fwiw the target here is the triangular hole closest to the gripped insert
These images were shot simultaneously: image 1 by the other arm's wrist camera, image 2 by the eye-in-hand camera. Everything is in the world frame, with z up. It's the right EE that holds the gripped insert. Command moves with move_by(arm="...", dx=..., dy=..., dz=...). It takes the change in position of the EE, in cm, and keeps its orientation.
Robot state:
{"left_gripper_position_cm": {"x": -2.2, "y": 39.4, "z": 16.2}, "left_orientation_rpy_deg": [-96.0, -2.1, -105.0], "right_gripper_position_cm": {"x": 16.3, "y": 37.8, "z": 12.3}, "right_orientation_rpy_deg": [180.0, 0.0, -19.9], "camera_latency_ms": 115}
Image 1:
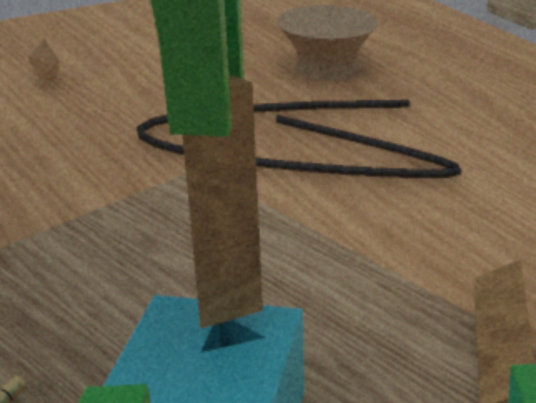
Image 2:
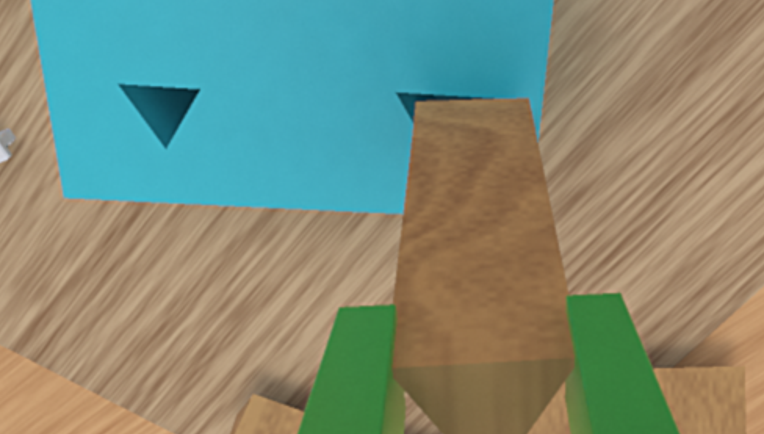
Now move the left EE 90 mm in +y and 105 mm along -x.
move_by(arm="left", dx=-10.5, dy=9.0, dz=0.0)
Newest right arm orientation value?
[180.0, 0.0, -19.9]
